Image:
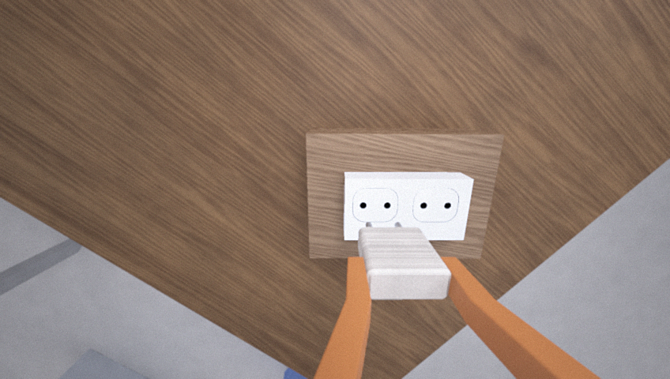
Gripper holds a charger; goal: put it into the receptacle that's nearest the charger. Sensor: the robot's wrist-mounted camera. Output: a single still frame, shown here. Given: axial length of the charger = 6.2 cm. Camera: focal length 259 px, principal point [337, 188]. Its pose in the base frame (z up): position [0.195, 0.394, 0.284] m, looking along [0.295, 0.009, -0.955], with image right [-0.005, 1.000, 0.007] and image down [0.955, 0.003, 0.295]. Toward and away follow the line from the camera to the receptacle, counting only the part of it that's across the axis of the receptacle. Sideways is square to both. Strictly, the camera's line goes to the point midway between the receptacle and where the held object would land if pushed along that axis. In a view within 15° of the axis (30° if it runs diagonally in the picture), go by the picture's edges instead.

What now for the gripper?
It's lined up and straight, so slide it straight in.

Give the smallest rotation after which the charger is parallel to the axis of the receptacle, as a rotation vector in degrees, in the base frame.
[0, 0, 0]

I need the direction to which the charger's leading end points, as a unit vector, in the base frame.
[0.00, 0.00, -1.00]

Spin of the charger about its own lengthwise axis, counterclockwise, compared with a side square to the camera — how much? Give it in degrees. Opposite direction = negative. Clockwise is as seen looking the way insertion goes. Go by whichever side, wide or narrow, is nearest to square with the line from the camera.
-23.6
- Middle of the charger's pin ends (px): [383, 224]
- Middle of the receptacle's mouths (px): [375, 205]
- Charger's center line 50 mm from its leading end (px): [401, 270]
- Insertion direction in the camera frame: [-0.01, -0.30, 0.96]
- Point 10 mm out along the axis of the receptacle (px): [377, 210]
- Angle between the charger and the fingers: 0.2°
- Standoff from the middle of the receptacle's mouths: 35.8 mm
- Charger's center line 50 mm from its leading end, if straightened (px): [401, 270]
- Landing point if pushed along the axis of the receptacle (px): [375, 205]
